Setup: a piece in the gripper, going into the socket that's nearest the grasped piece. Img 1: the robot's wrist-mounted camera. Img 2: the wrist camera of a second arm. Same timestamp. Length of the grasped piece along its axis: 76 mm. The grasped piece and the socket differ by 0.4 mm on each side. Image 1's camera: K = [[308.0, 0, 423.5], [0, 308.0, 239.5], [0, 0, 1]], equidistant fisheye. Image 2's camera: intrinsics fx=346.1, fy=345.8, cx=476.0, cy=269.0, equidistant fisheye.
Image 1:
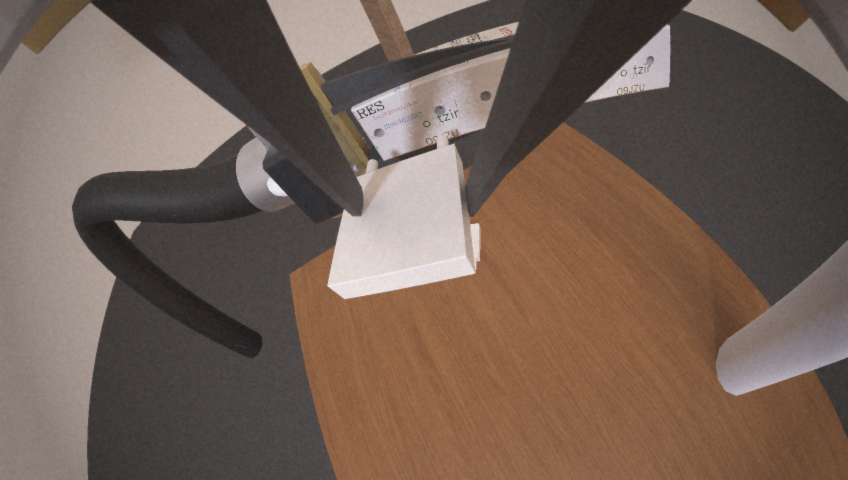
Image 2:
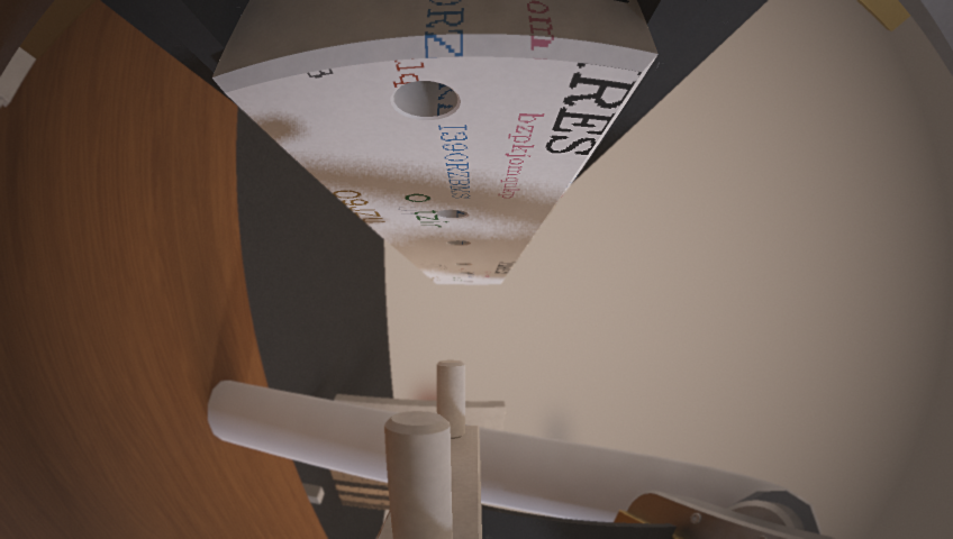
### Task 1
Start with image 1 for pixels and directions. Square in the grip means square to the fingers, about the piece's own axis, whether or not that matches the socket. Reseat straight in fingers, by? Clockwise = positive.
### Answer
+23°
